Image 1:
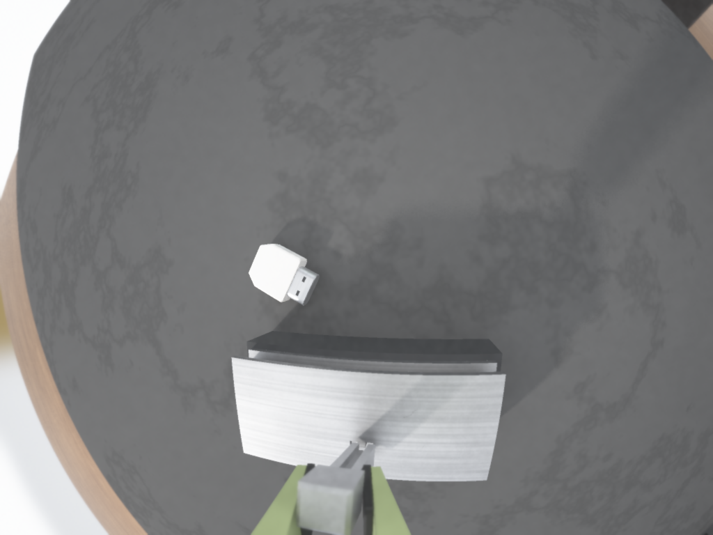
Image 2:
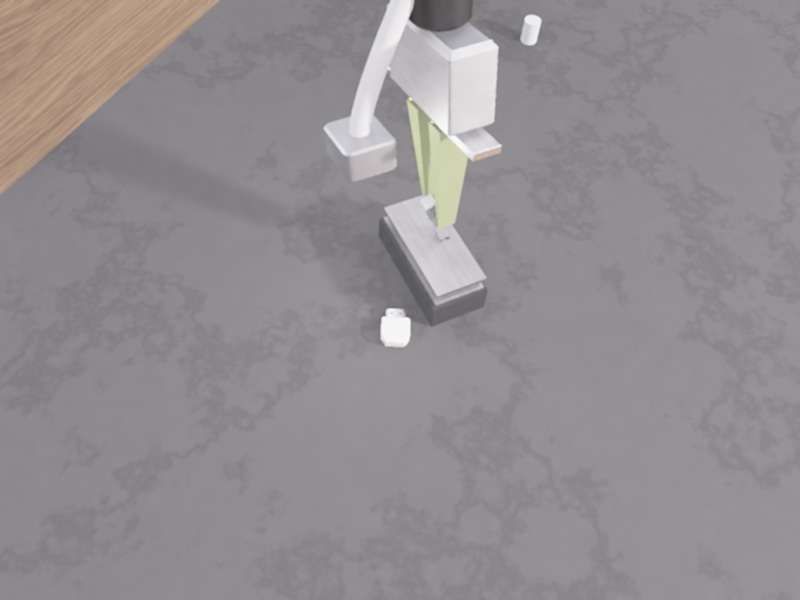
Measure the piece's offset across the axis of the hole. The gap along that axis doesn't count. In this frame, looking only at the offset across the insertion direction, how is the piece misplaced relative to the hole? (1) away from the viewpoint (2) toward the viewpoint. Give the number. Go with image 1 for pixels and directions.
2
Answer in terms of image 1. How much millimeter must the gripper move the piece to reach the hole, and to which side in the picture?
0.9 mm to the left
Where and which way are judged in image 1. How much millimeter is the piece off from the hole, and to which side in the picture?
0.9 mm to the right
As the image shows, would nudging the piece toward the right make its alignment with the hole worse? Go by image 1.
Yes
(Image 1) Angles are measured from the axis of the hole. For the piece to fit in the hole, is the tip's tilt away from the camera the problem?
Yes
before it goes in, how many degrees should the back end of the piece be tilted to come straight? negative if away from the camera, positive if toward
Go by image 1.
-20°
